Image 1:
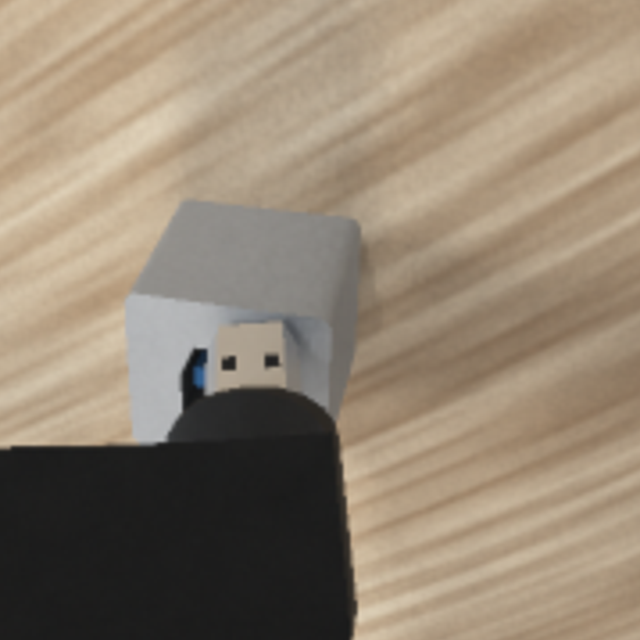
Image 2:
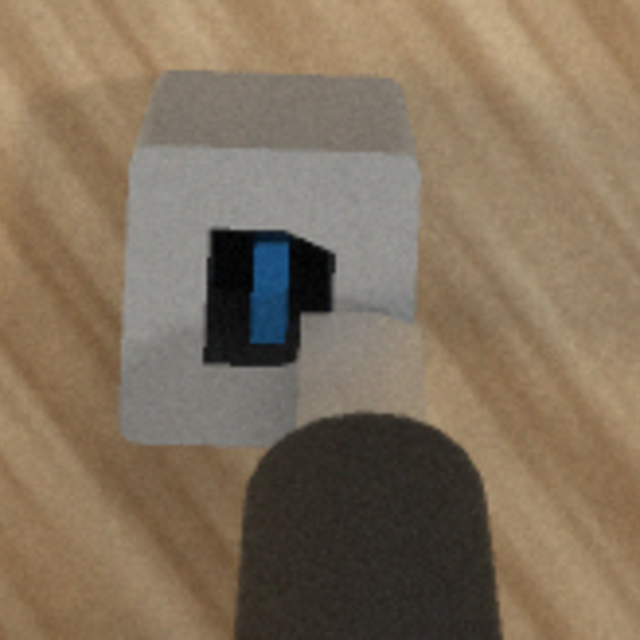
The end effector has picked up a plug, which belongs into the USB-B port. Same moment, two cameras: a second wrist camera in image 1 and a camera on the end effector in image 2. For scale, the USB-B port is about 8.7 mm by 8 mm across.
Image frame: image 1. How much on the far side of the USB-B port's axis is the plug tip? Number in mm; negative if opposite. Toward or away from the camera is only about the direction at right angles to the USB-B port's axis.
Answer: -6.5
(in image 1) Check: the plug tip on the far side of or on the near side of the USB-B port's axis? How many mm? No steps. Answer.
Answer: Near side, 6.5 mm
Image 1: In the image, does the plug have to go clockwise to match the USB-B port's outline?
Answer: Yes.
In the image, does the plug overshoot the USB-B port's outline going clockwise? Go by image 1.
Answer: No.
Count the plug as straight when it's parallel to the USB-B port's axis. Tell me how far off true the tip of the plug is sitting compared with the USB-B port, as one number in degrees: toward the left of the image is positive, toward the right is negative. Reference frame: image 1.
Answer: 13.0°
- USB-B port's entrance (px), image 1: (226, 386)
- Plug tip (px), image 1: (253, 355)
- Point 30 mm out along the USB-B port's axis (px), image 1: (128, 621)
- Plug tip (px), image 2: (362, 365)
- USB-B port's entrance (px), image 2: (269, 298)
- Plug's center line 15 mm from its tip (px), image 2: (366, 551)
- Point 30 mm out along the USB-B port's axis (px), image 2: (257, 566)
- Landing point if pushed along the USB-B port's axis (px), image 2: (361, 349)
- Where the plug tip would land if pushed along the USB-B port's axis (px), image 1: (259, 340)
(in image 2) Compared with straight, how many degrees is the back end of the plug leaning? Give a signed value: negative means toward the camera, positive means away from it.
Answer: +13.3°
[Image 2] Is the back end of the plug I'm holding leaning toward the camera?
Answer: No.
